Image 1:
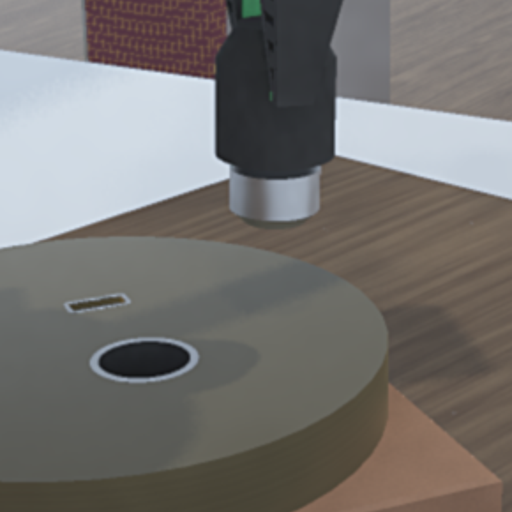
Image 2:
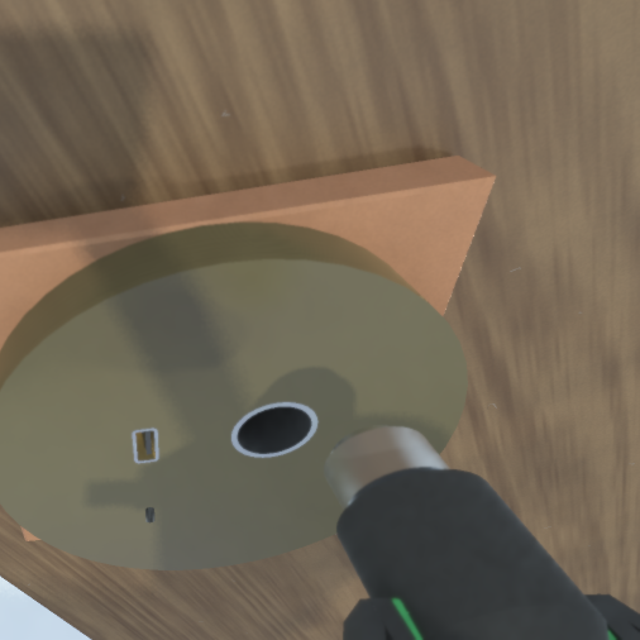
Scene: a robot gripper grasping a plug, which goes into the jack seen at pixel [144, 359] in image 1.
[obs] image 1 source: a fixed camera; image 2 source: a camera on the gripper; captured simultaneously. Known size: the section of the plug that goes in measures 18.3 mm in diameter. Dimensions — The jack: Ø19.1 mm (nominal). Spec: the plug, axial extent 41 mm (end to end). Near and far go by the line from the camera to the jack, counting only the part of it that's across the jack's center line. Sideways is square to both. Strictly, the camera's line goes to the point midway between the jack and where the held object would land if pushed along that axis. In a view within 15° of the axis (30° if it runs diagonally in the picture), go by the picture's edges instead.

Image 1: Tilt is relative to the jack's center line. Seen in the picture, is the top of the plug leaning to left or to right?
right
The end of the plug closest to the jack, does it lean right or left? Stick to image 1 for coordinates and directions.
It leans left.
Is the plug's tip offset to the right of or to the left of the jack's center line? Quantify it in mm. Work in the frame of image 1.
right, 28 mm
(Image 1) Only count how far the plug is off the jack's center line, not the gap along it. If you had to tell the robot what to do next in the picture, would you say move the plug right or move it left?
I'd say move it left.
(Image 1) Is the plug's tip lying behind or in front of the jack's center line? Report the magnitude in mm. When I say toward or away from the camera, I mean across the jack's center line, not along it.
behind, 5 mm
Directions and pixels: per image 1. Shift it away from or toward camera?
Toward
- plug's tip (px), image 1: (274, 219)
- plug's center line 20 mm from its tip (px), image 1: (275, 125)
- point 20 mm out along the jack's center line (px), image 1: (140, 268)
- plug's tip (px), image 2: (366, 448)
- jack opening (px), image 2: (273, 431)
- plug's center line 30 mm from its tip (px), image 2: (481, 617)
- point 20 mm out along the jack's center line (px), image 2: (307, 499)
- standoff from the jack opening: 27 mm
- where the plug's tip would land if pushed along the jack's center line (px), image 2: (304, 351)
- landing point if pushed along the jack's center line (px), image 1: (277, 343)
